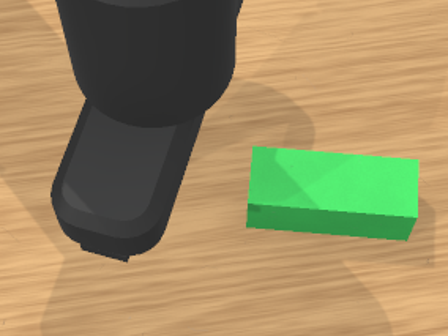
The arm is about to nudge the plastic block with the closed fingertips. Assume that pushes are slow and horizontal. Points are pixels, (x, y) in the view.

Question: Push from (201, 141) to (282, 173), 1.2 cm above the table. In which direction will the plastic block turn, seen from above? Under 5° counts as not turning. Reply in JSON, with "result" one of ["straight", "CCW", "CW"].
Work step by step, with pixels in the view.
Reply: In the view, it goes mostly right.
The center of mass is at (330, 194).
The push's line passes through the center of mass.
Pushing right, through the center of mass, slides it with almost no turn.
Answer: {"result": "straight"}
